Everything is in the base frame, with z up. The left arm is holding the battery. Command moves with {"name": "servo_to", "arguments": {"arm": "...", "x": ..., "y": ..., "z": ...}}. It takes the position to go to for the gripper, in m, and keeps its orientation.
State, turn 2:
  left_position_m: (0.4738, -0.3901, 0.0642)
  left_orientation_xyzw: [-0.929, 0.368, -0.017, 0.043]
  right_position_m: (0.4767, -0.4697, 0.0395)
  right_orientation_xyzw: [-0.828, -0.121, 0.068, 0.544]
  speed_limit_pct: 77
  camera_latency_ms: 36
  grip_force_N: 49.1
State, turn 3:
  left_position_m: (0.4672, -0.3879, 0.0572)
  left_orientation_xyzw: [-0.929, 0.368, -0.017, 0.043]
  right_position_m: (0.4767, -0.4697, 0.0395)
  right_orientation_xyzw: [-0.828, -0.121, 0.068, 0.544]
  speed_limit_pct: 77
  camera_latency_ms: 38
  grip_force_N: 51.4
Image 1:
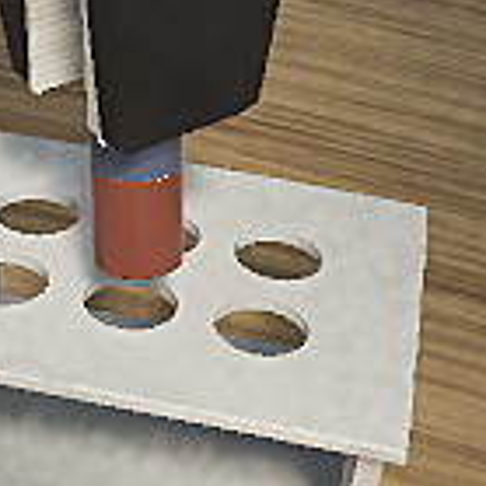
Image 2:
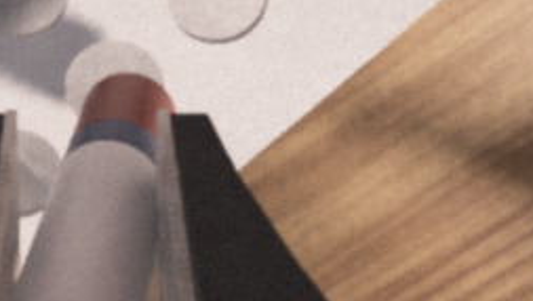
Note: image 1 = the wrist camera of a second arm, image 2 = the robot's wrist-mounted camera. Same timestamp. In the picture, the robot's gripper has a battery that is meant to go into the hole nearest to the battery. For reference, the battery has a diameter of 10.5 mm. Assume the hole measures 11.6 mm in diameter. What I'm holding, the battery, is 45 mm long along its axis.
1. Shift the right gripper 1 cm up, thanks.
{"name": "servo_to", "arguments": {"arm": "right", "x": 0.4767, "y": -0.4697, "z": 0.0495}}

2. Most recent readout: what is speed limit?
77%
